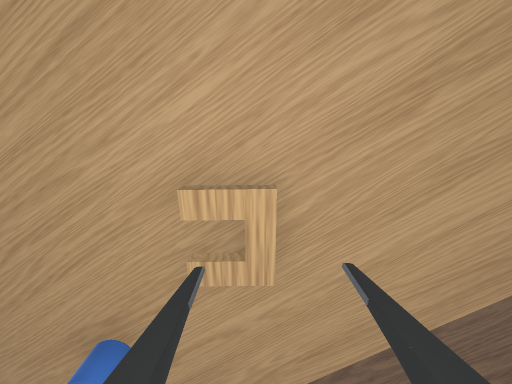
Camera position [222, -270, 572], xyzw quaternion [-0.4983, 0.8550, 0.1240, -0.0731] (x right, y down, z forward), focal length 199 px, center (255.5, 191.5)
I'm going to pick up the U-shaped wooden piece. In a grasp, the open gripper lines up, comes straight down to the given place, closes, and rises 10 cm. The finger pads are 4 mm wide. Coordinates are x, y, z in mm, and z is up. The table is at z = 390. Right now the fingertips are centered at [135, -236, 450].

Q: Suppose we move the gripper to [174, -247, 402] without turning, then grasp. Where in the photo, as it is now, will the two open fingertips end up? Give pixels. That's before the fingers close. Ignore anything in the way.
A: [203, 197] and [314, 193]

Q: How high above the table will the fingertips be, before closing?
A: 12 mm

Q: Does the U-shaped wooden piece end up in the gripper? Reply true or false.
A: false

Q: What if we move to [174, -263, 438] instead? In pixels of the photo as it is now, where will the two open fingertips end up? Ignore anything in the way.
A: [210, 201] and [349, 197]
